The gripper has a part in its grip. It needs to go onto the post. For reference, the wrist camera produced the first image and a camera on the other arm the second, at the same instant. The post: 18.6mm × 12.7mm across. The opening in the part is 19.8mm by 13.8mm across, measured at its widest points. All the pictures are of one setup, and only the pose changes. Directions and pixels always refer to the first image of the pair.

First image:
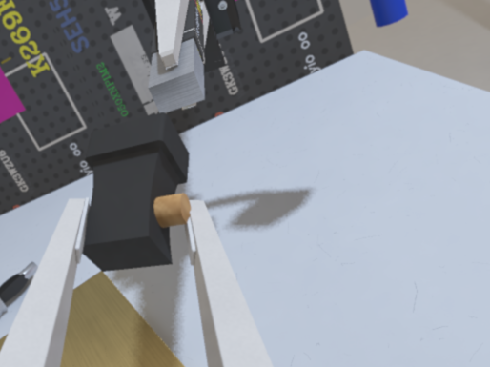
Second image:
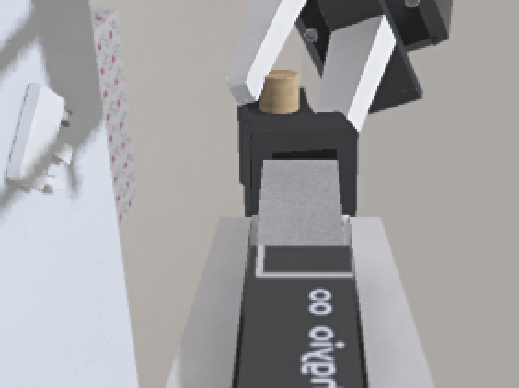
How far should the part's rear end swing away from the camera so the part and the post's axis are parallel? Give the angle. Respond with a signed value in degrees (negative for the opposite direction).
-13.0
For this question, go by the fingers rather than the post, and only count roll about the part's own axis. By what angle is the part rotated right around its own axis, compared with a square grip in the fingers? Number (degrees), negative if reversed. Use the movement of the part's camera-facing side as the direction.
-26.6
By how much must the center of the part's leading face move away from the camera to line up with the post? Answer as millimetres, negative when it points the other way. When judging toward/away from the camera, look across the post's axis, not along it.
-5
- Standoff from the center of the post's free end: 28 mm

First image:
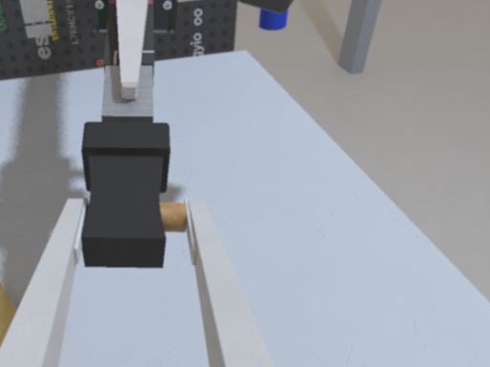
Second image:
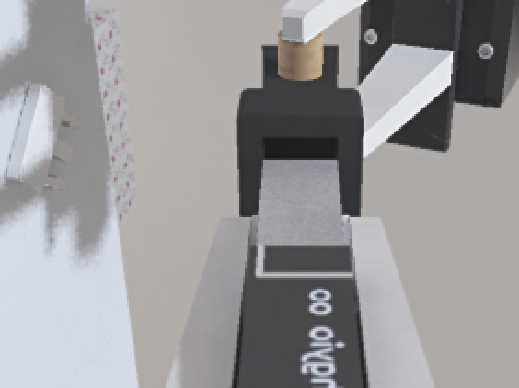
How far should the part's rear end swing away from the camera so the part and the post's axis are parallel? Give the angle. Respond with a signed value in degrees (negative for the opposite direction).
0.0
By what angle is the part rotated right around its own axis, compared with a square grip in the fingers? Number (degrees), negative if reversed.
0.0
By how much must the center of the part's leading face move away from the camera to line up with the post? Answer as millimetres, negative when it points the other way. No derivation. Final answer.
0
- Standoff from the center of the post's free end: 8 mm

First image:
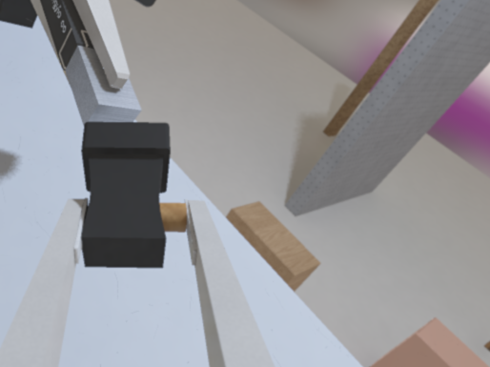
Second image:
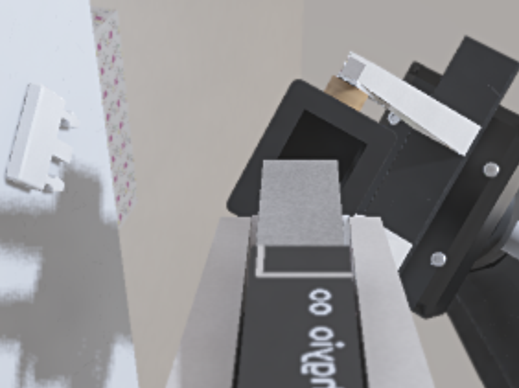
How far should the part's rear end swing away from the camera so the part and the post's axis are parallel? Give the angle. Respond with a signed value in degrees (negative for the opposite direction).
14.3
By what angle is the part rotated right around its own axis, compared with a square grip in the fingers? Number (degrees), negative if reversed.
0.0
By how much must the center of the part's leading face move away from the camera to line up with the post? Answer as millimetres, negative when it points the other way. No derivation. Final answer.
2
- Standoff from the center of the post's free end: 14 mm

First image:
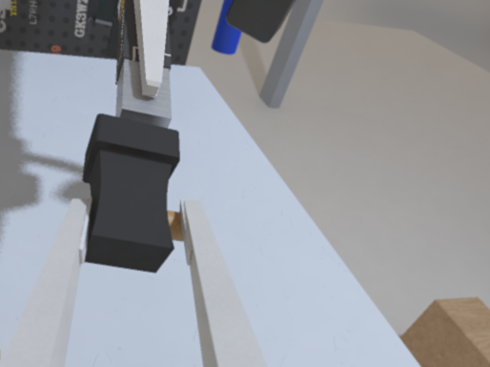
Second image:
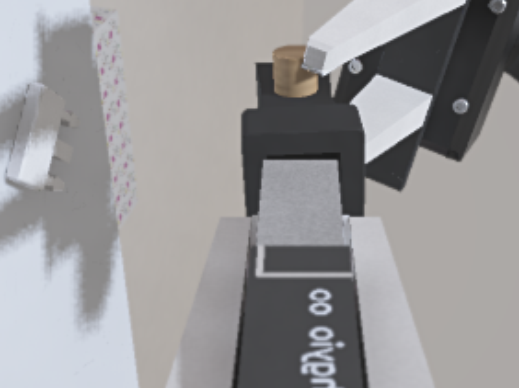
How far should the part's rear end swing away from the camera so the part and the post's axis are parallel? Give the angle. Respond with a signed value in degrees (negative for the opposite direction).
-2.8
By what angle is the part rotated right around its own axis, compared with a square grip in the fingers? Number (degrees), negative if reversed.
15.9
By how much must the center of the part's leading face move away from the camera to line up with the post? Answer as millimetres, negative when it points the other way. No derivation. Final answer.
2
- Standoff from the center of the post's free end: 11 mm

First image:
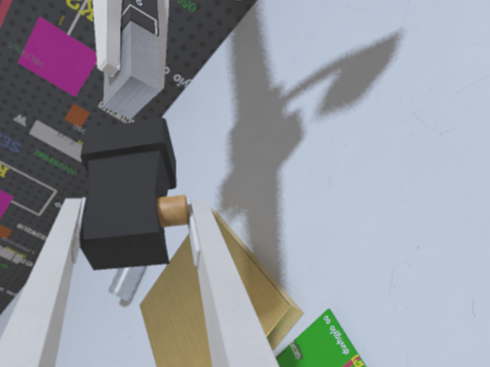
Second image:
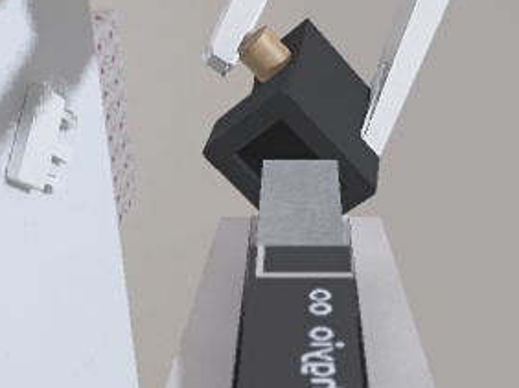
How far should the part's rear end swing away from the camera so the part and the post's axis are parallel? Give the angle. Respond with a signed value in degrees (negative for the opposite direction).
8.0
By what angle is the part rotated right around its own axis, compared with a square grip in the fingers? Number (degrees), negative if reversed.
-14.1
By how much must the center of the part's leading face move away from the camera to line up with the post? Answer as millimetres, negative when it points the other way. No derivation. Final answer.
-4
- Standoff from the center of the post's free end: 20 mm
